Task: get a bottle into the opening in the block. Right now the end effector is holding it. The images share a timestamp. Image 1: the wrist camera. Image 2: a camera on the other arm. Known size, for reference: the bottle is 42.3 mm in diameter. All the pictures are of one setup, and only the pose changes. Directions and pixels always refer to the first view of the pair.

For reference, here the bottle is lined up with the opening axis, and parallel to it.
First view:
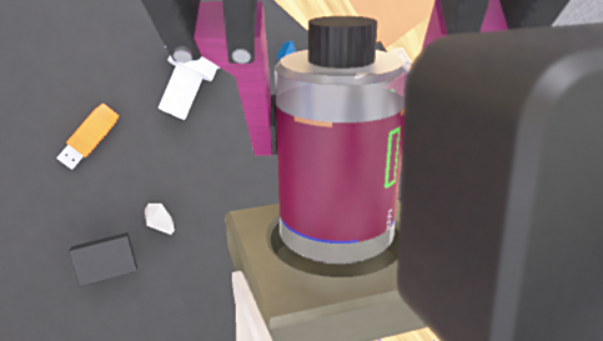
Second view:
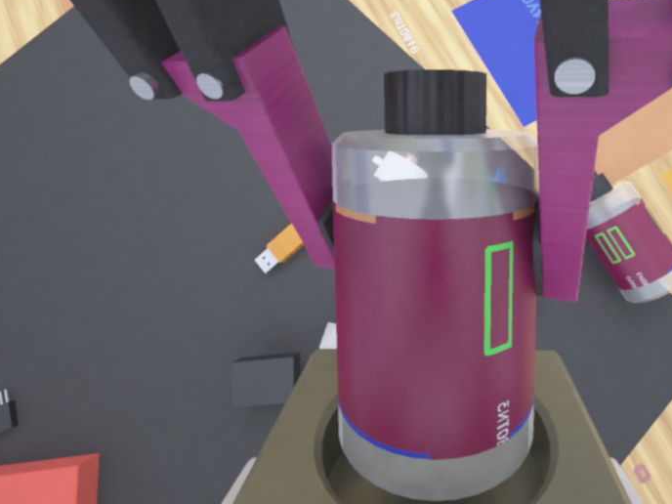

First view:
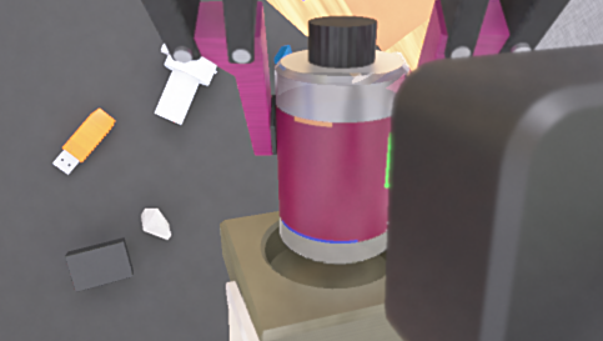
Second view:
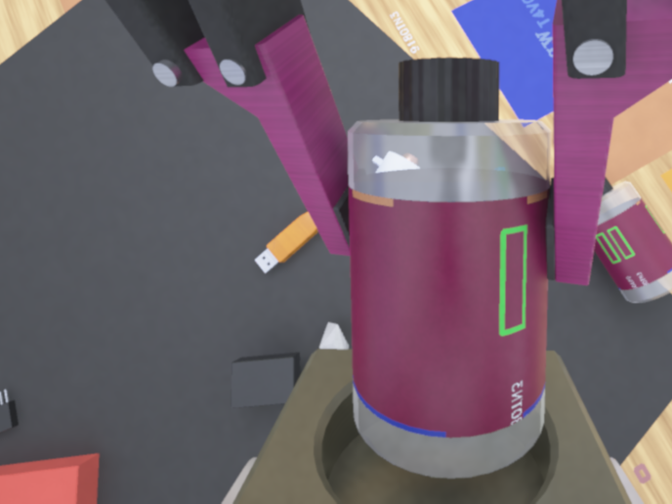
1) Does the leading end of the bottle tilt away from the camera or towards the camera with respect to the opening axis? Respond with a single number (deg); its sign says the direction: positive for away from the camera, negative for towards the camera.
0
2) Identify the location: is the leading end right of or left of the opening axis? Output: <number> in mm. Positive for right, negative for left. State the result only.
2
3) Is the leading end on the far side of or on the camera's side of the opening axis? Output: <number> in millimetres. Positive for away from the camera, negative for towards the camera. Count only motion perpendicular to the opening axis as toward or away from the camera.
3
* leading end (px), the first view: (336, 233)
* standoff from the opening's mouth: 3 mm
